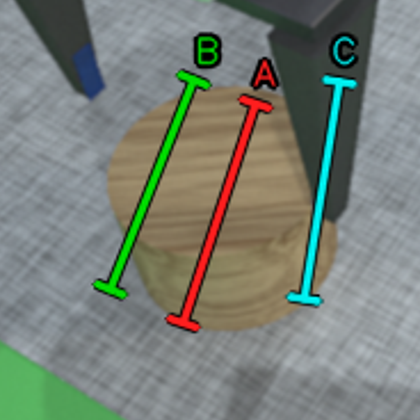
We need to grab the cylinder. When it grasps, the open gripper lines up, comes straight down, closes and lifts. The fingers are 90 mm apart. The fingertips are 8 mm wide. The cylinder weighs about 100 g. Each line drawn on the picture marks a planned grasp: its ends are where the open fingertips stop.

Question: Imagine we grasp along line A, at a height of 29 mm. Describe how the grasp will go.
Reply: It's held firmly, and lifts cleanly.
